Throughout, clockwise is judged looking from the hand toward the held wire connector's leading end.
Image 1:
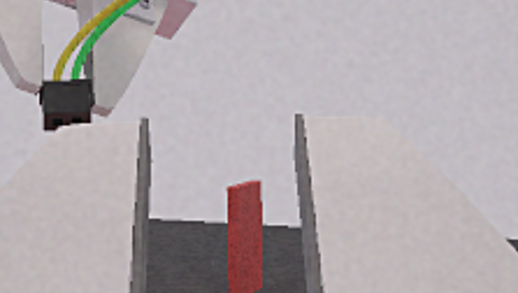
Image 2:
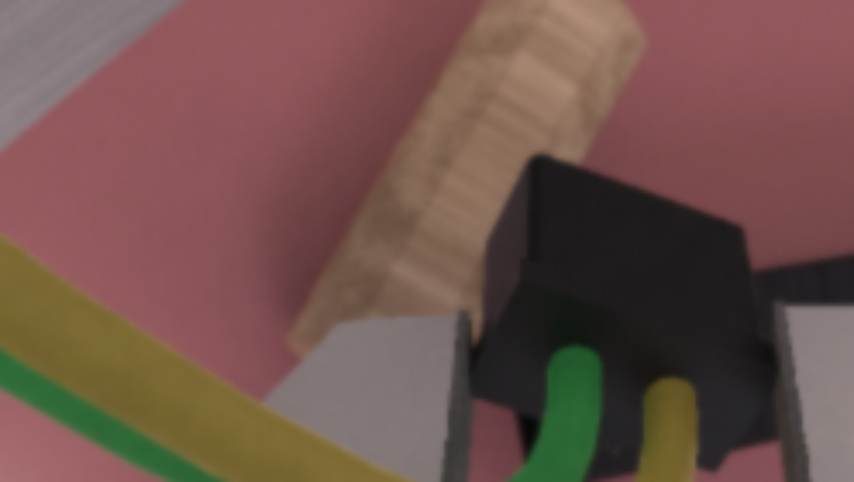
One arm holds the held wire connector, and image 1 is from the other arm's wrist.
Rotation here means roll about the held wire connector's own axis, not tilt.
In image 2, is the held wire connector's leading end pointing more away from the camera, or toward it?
away
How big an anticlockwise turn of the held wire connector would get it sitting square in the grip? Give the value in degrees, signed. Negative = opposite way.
+26
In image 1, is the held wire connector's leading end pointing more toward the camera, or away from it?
toward
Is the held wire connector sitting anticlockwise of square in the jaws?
no
